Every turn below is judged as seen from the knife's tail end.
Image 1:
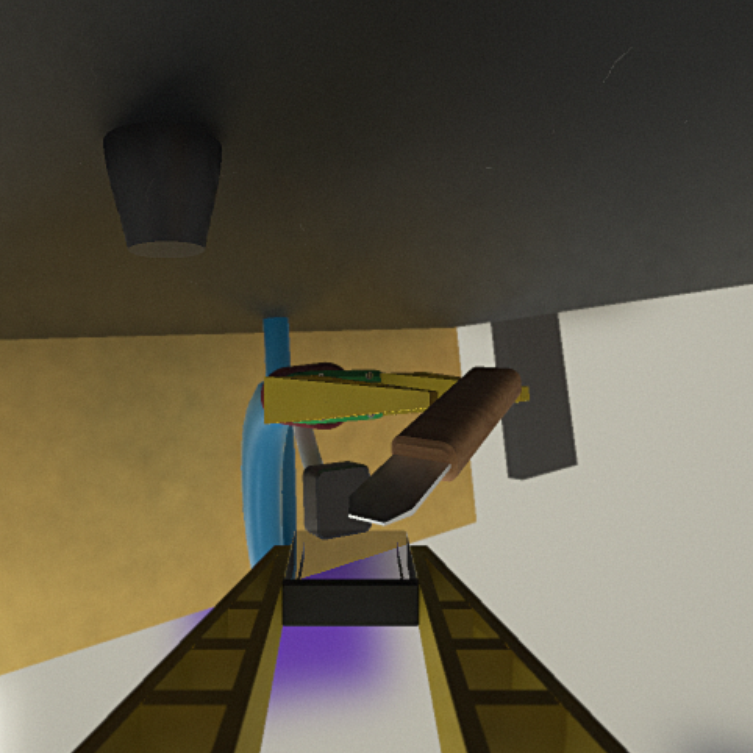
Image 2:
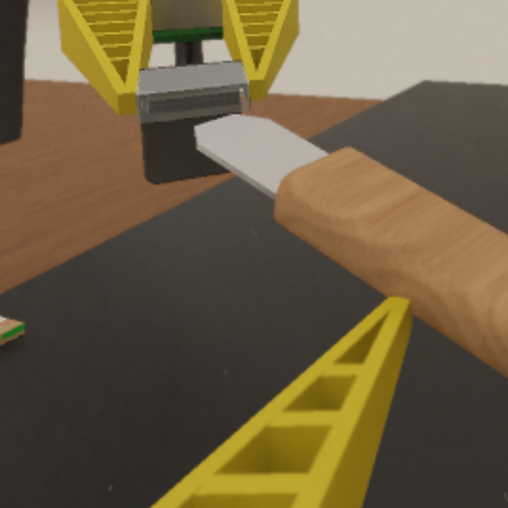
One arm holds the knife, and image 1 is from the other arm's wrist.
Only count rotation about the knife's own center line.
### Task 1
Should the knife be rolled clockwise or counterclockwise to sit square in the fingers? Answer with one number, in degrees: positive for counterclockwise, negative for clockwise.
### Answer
23
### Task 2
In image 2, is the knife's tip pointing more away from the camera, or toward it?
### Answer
away
